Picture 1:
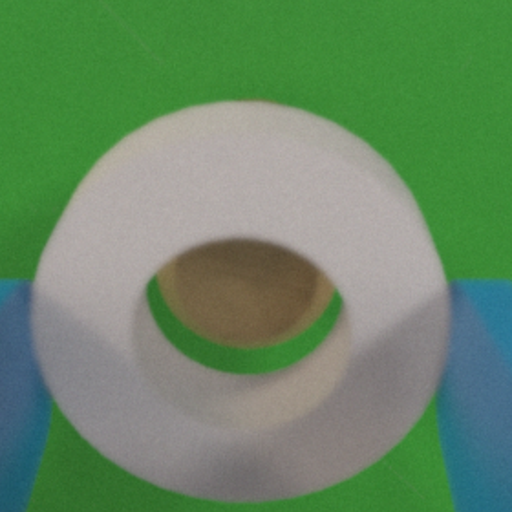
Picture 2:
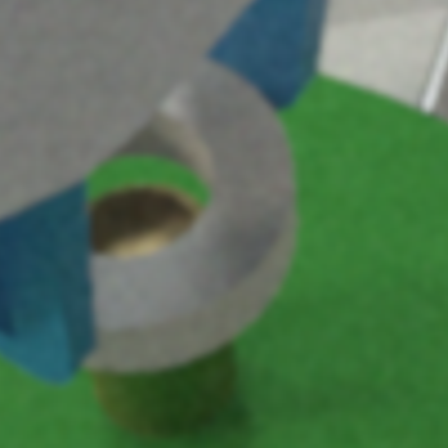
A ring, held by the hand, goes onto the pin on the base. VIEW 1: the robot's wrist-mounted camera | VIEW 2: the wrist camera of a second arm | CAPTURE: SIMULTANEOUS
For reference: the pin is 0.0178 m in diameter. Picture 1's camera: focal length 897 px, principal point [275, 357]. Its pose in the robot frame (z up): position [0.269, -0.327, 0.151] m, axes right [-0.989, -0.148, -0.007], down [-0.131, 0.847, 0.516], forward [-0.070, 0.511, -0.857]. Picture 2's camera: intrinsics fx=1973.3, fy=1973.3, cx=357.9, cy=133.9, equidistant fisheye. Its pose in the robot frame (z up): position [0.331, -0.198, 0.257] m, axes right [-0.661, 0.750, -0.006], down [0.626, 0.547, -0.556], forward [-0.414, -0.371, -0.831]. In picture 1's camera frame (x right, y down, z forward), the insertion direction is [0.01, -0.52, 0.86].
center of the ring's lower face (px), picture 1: [244, 290]
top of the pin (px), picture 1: [246, 279]
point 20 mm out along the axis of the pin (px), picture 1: [237, 393]
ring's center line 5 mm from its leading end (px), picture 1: [243, 315]
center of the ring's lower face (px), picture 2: [134, 228]
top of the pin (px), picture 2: [138, 241]
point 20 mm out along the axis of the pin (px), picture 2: [118, 140]
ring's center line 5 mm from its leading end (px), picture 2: [129, 203]
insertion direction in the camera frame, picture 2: [0.01, 0.56, 0.83]
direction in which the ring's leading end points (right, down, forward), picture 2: [0.01, 0.57, 0.82]
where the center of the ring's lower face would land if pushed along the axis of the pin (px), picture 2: [136, 241]
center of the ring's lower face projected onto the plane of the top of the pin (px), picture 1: [245, 277]
